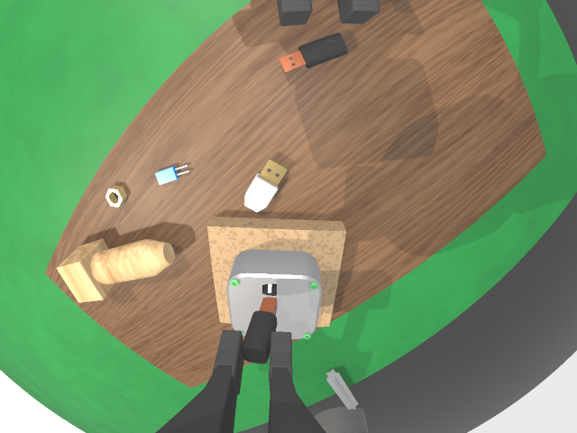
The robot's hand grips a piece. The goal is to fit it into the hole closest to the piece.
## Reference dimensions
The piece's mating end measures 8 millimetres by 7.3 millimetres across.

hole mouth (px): [269, 289]
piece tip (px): [270, 302]
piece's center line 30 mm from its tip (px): [256, 348]
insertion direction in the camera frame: [0.00, -0.42, 0.91]
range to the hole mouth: 15.0 cm
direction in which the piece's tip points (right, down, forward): [0.17, -0.48, 0.86]
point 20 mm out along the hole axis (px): [267, 315]
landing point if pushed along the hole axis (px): [271, 292]
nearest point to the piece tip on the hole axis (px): [268, 299]
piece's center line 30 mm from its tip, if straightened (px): [267, 346]
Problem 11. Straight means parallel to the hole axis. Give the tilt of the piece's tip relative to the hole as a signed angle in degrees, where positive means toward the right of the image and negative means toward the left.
+9°
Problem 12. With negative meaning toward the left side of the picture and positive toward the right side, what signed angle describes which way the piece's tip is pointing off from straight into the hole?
+9°
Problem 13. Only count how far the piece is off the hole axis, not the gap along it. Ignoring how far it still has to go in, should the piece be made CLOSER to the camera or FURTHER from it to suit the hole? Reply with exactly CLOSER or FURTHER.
CLOSER
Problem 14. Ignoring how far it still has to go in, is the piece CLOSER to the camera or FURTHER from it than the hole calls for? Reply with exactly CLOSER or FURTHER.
FURTHER
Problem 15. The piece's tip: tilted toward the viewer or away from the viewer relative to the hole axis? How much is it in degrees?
toward, 5 deg
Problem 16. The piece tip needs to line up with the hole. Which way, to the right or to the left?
left
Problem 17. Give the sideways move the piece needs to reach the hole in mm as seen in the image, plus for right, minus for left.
-1 mm
